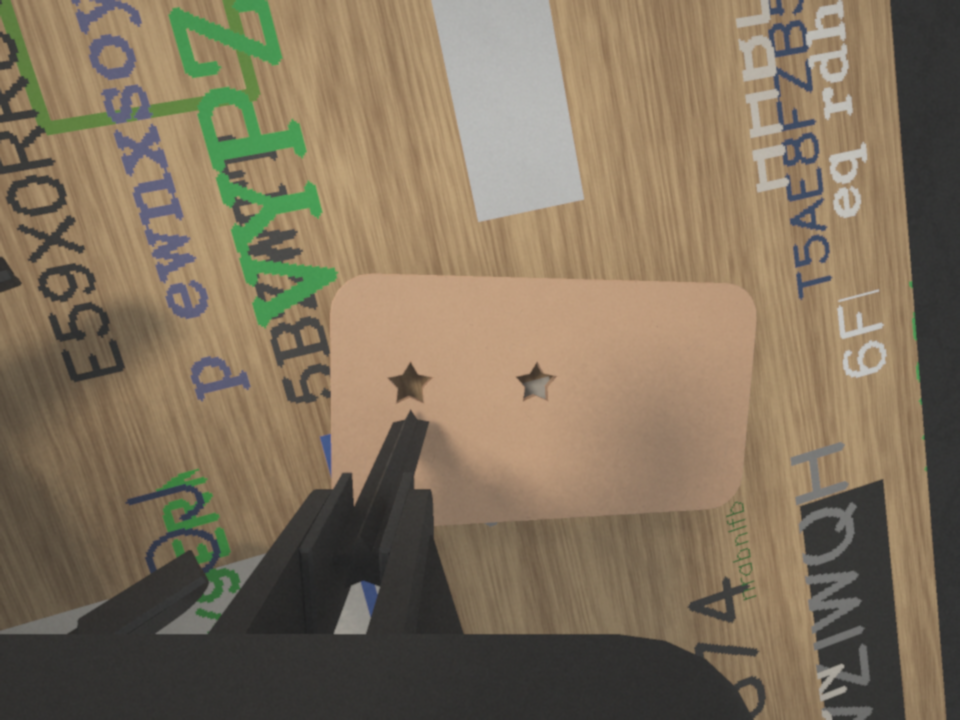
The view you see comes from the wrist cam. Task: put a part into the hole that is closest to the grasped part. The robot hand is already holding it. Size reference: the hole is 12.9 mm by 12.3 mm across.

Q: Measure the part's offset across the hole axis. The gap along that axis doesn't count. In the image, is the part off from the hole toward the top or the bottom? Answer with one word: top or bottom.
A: bottom
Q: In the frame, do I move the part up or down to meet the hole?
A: up
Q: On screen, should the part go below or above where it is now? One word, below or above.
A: above
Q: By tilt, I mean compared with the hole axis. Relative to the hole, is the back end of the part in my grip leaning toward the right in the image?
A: No
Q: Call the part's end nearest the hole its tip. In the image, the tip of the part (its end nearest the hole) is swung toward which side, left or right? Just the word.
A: right
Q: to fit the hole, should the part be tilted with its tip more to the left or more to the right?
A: left
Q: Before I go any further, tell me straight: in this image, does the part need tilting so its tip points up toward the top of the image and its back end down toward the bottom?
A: No
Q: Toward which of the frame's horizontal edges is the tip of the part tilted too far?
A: Toward the top edge
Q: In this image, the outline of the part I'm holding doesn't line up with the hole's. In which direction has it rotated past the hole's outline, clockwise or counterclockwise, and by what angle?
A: Counterclockwise, 3°.
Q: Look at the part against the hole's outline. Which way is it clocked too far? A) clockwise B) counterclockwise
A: B
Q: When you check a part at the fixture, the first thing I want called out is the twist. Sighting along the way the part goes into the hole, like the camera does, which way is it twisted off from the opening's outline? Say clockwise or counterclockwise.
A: counterclockwise
